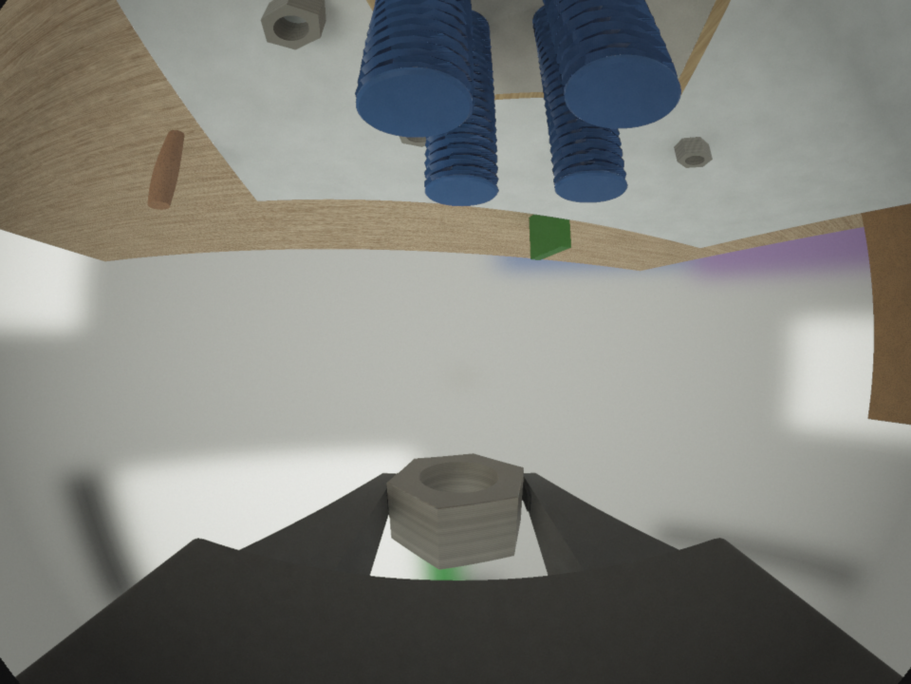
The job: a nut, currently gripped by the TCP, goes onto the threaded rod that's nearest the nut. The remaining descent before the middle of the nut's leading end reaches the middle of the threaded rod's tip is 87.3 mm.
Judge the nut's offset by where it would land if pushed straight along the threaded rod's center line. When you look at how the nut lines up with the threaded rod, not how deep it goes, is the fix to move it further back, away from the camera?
Yes
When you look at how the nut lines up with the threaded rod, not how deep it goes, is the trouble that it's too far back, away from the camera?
No
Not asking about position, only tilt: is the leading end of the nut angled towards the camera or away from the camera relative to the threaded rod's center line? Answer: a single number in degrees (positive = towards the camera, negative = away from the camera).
0
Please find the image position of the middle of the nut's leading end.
(458, 475)
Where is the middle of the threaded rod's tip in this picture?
(461, 194)
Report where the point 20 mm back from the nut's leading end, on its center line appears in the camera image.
(459, 529)
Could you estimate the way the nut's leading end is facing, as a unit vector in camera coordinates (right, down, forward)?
[0.00, -1.00, 0.00]
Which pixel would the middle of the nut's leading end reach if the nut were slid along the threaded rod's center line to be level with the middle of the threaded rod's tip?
(458, 191)
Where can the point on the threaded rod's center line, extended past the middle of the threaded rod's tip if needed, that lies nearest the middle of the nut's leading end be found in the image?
(461, 473)
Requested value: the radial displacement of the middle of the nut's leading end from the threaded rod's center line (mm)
2.2 mm
